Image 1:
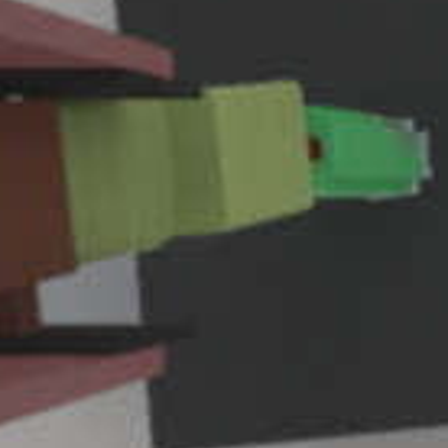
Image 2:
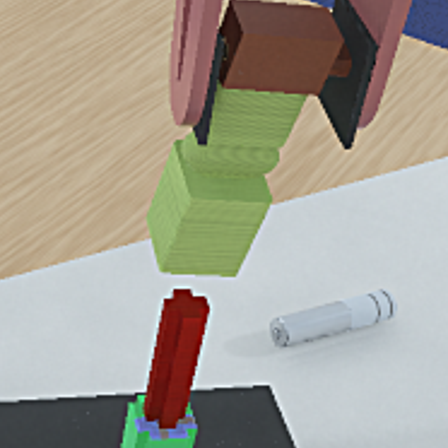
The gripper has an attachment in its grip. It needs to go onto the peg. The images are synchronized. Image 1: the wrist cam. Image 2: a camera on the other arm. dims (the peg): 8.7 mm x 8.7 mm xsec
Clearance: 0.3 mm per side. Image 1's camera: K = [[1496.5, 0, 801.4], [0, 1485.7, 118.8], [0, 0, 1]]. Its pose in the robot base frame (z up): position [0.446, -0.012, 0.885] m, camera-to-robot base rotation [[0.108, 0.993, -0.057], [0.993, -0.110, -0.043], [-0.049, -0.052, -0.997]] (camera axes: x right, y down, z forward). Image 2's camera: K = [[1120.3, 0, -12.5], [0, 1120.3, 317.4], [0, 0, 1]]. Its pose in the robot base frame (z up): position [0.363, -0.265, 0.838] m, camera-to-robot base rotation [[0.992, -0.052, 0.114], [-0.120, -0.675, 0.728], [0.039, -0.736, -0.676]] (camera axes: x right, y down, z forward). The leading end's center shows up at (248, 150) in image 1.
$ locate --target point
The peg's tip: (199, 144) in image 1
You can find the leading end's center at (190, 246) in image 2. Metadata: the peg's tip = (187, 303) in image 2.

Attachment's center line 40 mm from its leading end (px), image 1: (46, 184)
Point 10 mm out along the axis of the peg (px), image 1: (164, 141)
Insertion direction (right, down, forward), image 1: [0.05, 0.05, 1.00]
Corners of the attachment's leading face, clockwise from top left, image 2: (144, 215), (220, 220), (238, 278), (159, 274)
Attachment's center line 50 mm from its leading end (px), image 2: (276, 44)
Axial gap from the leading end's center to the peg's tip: 7.0 mm
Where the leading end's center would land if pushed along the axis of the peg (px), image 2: (185, 272)
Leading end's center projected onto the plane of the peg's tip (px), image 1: (270, 151)
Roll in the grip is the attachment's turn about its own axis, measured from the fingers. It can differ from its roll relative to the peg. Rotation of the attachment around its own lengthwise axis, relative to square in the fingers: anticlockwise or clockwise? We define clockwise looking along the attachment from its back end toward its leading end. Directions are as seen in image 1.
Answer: Anticlockwise
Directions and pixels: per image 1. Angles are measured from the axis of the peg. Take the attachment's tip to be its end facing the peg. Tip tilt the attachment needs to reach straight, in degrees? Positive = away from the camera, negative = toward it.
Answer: +6°
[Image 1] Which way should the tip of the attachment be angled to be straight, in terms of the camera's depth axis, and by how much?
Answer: Away from the camera, 6°
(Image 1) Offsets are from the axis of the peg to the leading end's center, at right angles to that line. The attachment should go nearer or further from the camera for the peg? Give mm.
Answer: Further, 9.8 mm.
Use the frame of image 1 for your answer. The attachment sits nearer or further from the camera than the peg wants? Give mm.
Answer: Nearer, 9.8 mm.
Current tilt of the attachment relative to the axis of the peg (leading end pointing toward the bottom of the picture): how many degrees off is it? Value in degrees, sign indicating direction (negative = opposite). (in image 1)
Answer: -7
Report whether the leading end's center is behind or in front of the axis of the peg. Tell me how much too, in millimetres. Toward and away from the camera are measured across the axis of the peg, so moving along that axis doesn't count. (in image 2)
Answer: Behind, 9.6 mm
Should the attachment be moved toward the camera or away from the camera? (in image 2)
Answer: toward the camera
